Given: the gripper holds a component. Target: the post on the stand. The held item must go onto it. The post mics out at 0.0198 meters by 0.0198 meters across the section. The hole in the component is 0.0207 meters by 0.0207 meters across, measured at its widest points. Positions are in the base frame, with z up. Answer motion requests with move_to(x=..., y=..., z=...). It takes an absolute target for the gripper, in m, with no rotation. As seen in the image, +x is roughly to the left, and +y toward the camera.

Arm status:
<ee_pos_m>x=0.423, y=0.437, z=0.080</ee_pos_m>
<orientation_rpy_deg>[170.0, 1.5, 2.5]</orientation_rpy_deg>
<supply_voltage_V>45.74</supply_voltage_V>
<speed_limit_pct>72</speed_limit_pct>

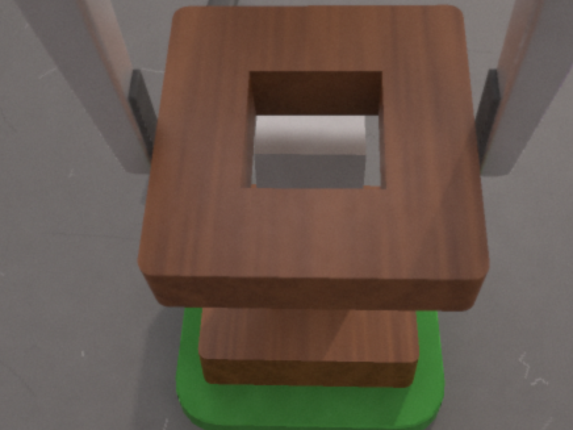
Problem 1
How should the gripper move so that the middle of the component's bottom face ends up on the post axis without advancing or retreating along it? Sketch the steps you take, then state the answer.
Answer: Now at x=0.423, y=0.437, z=0.080
Move by x=0.002, y=-0.019, z=0.000
x: 0.423 + 0.002 = 0.425
y: 0.437 - 0.019 = 0.418
z: 0.080 + 0.000 = 0.080
Final answer: move_to(x=0.425, y=0.418, z=0.080)
